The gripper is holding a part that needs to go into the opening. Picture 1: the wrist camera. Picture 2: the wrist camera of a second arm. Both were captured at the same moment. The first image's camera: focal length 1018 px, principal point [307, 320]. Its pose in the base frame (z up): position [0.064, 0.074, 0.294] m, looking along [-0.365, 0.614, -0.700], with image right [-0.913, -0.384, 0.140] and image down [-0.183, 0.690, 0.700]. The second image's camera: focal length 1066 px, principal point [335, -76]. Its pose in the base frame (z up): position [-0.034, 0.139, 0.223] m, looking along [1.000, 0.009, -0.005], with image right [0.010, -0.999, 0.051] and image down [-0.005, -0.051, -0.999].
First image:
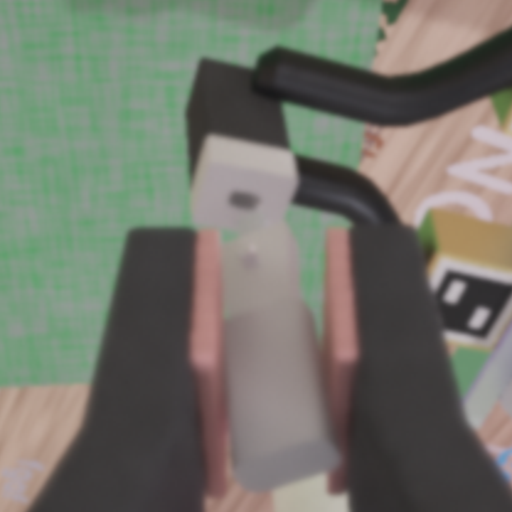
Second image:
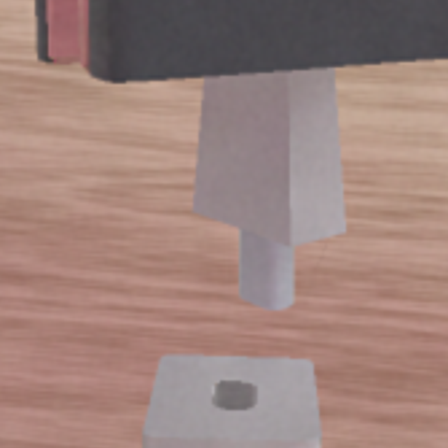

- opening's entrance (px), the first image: [244, 201]
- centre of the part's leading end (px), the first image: [251, 219]
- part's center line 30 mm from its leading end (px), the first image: [280, 420]
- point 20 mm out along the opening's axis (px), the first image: [258, 312]
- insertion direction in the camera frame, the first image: [-0.12, -0.69, 0.71]
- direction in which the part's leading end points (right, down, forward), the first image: [-0.13, -0.73, 0.67]
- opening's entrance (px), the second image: [235, 394]
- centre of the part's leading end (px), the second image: [266, 300]
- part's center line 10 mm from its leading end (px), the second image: [267, 128]
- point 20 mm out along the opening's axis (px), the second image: [255, 49]
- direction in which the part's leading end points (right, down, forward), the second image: [-0.01, 1.00, 0.01]
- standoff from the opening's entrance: 6 mm
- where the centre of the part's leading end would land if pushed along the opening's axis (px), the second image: [260, 395]
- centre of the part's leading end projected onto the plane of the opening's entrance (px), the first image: [248, 191]
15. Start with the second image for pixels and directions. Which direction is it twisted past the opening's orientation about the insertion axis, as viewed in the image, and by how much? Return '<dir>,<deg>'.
counterclockwise,39
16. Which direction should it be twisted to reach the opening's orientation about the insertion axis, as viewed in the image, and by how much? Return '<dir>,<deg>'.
clockwise,39
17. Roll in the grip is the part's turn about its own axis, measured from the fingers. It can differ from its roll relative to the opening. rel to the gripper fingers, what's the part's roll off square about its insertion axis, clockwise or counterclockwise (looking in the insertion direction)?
counterclockwise
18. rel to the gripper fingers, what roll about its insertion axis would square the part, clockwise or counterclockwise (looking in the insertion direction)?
clockwise
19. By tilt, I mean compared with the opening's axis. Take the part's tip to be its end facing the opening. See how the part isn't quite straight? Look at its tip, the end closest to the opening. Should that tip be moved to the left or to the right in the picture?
Left
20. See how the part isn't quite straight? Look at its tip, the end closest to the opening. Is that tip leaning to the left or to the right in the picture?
Right
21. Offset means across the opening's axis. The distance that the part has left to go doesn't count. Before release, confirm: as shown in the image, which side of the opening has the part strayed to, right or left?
Right
